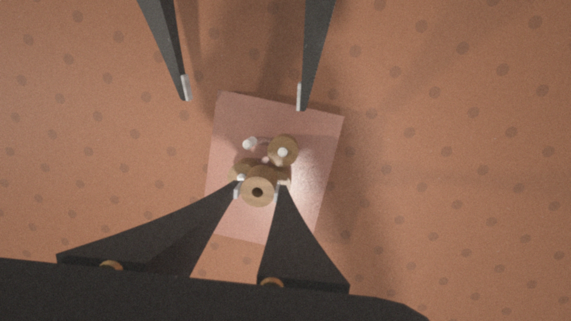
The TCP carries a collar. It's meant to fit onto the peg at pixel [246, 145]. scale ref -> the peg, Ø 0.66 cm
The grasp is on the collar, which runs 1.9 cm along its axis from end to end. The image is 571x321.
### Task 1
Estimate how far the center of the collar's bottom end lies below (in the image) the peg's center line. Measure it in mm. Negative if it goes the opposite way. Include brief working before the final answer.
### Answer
Leading end at (262,179), peg at (246,145)
Gap along the axis ≈ 1.6 mm
Pushed straight on, it lands at (262,178)
Its miss has a component of 33.1 px down in the image
Scale that way ≈ 1.4 px/mm
Offset = 33.1 / 1.4 = 23.6 mm
Answer: 23.6
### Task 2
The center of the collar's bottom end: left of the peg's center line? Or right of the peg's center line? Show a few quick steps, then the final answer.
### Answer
Leading end at (262,179), peg at (246,145)
Gap along the axis ≈ 1.6 mm
Pushed straight on, it lands at (262,178)
Its miss has a component of 14.9 px right
Scale that way ≈ 1.43 px/mm
Offset = 14.9 / 1.43 = 10.4 mm
Answer: right
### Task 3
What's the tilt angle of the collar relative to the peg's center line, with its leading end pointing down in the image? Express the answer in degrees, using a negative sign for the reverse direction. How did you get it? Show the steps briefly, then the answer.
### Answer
Leading end at (262,179)
10 mm back along its center line: (259,185)
If it were straight, that would be at (259,183)
The difference has a component of 2.0 px down in the image
At about 1.45 px/mm, that's 2.0 / 1.45 = 1.4 mm
Its back end leans asin(1.4 / 10) = 8° that way, so its leading end points up in the image
Answer: -8
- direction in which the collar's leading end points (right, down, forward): [0.07, -0.36, 0.93]
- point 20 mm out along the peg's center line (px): (238,150)
